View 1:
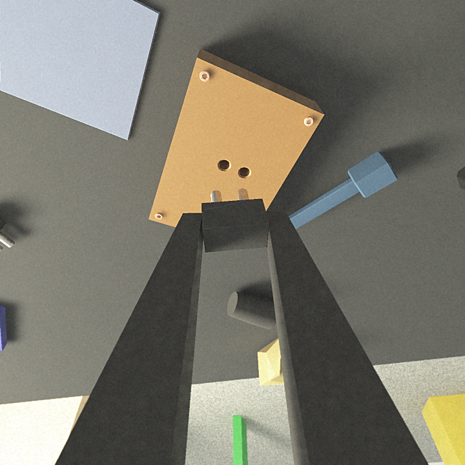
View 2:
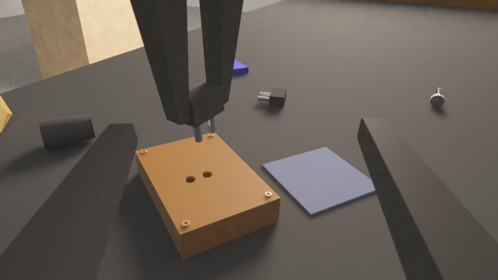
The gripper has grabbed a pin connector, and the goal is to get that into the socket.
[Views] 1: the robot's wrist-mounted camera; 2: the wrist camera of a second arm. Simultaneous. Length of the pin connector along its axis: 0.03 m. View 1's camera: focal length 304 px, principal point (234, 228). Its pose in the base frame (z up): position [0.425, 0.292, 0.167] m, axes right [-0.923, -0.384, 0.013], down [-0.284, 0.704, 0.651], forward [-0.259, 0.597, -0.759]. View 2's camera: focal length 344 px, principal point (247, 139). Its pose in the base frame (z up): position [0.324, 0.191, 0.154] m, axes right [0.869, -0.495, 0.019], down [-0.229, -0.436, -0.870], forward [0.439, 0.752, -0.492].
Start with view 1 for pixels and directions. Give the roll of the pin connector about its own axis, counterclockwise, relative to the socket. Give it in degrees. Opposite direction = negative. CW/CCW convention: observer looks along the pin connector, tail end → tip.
+24

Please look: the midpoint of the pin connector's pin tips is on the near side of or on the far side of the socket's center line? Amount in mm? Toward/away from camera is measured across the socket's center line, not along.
5.7 mm to the near side

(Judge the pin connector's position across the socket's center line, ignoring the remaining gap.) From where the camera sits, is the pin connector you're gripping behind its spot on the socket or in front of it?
In front

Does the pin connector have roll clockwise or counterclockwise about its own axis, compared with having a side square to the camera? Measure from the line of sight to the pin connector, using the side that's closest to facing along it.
clockwise

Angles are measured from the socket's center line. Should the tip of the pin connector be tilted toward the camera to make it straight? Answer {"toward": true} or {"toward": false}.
{"toward": false}

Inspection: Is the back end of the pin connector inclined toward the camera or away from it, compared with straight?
The back end is inclined 2° away from the camera.

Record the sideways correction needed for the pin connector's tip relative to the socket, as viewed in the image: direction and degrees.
Right, 5°
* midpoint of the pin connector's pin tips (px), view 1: (229, 193)
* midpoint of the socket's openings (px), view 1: (234, 169)
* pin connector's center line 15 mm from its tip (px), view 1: (232, 214)
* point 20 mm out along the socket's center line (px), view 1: (235, 189)
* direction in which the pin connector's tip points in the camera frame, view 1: [-0.10, -0.67, 0.73]
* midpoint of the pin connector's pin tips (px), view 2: (205, 135)
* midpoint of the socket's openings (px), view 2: (198, 176)
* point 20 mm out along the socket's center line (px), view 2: (196, 151)
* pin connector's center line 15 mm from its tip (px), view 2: (202, 114)
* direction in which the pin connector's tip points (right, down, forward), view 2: [0.06, 0.84, 0.53]
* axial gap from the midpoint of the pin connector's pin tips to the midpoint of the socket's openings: 32.0 mm
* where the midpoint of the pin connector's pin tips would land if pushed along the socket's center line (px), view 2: (207, 178)
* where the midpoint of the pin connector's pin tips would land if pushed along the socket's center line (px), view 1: (229, 159)

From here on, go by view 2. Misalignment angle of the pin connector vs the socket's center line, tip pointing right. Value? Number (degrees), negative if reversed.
+5

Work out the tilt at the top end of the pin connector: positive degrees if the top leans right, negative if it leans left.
-5°
